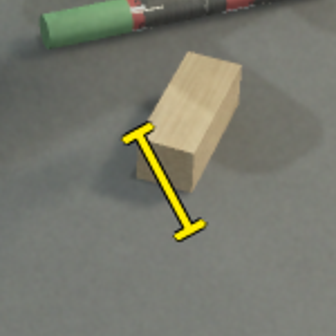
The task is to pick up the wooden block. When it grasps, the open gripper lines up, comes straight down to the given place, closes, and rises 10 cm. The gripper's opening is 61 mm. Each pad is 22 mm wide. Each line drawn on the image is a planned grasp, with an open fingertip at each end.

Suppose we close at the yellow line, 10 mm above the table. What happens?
A finger hits the wooden block on the way in.
